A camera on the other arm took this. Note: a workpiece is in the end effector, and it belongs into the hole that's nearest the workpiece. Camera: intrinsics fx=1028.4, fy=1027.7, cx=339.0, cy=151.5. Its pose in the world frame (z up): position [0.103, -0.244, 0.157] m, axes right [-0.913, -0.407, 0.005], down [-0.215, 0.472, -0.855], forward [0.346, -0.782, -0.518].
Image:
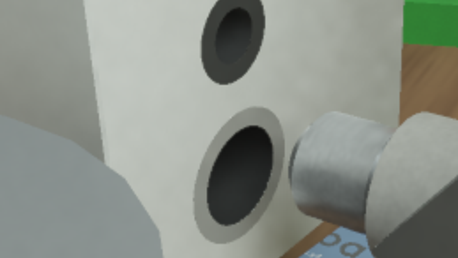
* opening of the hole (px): [241, 175]
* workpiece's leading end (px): [310, 160]
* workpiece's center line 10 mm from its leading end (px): [379, 180]
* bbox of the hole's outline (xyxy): [206, 125, 273, 225]
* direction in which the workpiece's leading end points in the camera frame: [-0.82, -0.24, 0.51]
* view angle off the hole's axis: 57 degrees
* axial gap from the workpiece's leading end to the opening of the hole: 9.5 mm
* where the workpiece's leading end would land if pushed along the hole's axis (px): [250, 137]
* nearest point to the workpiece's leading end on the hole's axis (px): [301, 199]
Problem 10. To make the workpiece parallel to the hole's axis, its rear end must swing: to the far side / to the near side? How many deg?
3 degrees to the far side
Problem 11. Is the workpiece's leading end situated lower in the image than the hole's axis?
no
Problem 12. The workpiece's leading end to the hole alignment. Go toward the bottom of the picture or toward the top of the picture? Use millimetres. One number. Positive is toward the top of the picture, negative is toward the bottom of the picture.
-4.9
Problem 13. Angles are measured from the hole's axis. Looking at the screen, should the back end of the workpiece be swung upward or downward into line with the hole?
downward
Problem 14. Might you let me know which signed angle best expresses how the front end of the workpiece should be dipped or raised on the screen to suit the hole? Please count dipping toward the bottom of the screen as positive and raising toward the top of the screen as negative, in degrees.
-3°
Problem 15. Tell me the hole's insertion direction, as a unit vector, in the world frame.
[0.98, -0.18, 0.00]
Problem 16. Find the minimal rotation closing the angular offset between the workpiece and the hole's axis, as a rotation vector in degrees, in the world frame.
[-1, -4, 0]
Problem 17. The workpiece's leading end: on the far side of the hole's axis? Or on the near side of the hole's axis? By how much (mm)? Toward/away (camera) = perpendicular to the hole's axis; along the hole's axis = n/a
1.2 mm to the near side
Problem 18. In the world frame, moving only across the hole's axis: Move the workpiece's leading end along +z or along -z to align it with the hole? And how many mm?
4.6 mm -z
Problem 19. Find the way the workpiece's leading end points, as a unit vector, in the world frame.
[0.98, -0.18, -0.07]
